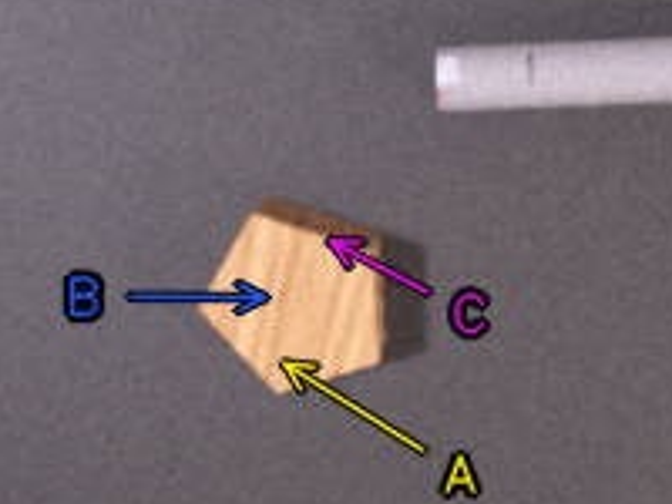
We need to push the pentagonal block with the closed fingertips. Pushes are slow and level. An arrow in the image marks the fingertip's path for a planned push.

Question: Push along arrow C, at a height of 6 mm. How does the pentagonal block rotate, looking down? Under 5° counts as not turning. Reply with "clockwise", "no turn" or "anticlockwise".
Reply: anticlockwise
